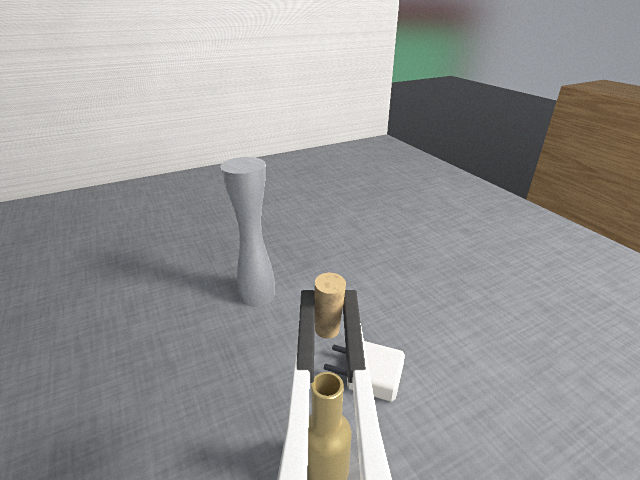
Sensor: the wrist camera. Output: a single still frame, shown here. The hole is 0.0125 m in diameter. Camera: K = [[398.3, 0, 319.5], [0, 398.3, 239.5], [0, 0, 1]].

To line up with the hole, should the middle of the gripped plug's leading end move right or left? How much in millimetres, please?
0 mm
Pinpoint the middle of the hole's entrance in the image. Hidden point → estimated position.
[327, 384]
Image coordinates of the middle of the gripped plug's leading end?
[327, 329]
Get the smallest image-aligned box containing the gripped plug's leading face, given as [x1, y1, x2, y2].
[314, 320, 339, 338]
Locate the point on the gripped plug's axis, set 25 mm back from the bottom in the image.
[330, 286]
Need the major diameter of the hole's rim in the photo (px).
26 px
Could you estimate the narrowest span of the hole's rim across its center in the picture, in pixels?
22 px
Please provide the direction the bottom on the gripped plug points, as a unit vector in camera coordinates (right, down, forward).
[-0.04, 0.81, 0.59]
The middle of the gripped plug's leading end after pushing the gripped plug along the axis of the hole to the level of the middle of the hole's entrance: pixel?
[326, 382]
